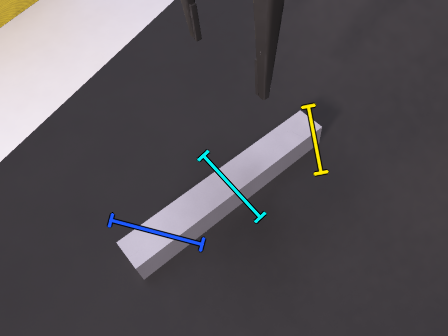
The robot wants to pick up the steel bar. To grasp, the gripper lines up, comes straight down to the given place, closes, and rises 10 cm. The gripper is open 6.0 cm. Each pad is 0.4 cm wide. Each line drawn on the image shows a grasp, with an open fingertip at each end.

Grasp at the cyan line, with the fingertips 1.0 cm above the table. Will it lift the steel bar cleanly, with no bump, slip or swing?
Yes
